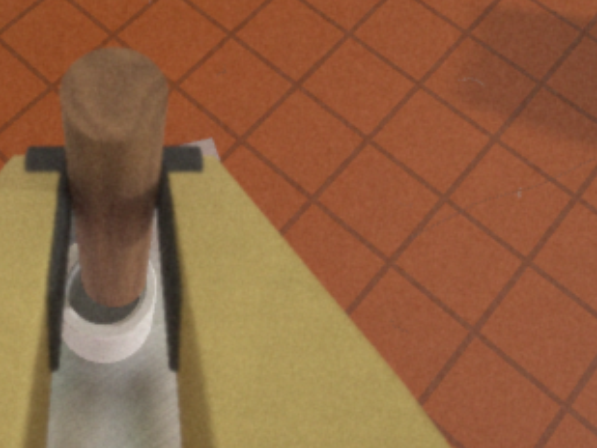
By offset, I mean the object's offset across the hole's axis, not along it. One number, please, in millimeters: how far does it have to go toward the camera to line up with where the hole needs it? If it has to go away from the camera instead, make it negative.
+1 mm
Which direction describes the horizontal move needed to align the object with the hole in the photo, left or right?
Left
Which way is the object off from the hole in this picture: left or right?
right
